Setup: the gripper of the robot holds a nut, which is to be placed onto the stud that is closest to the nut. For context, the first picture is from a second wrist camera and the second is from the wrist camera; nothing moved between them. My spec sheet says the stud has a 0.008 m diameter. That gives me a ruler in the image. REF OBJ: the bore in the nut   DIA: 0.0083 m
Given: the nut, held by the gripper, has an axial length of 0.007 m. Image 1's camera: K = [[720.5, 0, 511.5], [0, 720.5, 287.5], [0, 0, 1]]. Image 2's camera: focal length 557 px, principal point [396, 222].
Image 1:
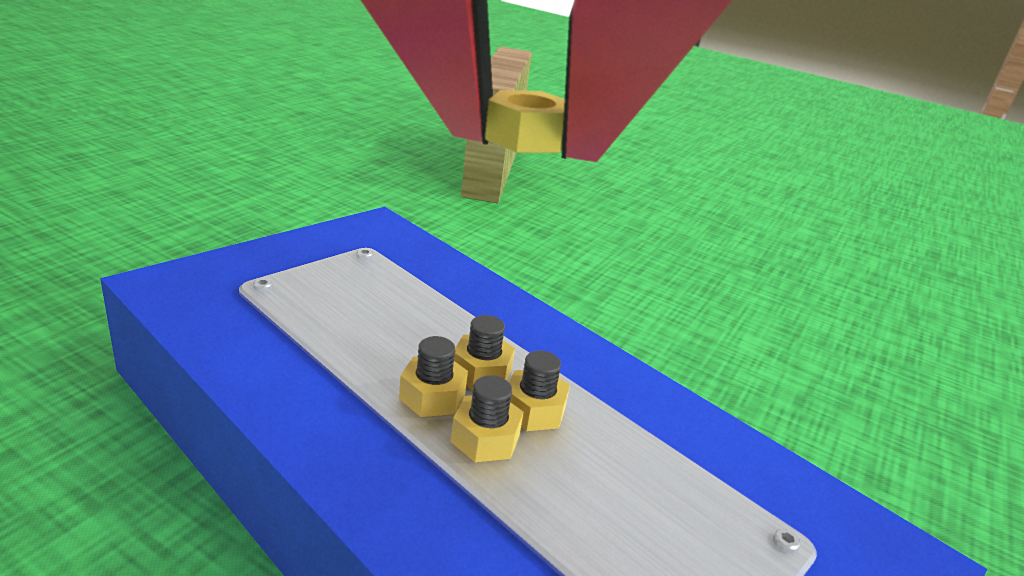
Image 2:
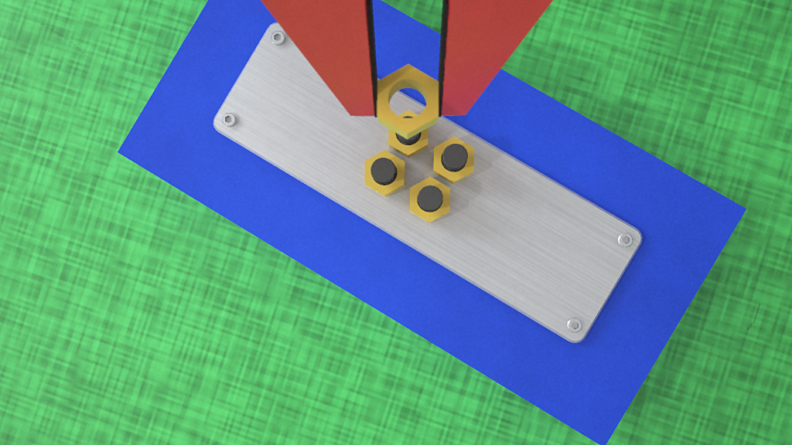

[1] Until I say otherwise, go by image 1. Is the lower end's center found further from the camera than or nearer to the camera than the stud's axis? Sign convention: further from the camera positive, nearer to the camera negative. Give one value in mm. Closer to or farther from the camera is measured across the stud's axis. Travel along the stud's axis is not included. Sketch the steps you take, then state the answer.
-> Lower end at [527, 140], stud at [493, 386]
Gap along the axis ≈ 49.1 mm
Pushed straight on, it lands at [493, 371]
Its miss has a component of 15.4 px further from the camera
Scale that way ≈ 3.02 px/mm
Offset = 15.4 / 3.02 = 5.1 mm
Answer: 5.1
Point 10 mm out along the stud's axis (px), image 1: [499, 345]
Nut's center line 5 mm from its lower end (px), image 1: [530, 111]
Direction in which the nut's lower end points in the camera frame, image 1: [-0.10, 0.86, 0.49]
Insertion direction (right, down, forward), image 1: [-0.13, 0.86, 0.50]
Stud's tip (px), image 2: [407, 128]
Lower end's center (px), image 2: [407, 106]
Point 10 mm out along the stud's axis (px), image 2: [406, 121]
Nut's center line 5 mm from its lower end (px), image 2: [407, 100]
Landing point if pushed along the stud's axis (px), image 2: [411, 144]
